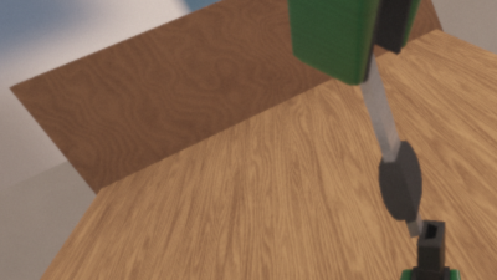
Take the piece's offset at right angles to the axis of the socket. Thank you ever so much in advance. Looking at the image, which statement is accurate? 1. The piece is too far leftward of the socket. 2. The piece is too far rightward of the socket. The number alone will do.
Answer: 1
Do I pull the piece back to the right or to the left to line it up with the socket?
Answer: right
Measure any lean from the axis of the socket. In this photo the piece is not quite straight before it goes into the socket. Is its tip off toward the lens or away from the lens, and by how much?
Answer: Toward the lens, 2°
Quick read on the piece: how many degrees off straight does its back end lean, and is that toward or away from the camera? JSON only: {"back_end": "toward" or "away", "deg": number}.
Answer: {"back_end": "away", "deg": 2}
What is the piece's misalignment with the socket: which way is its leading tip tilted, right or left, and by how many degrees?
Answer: Right, 12 degrees
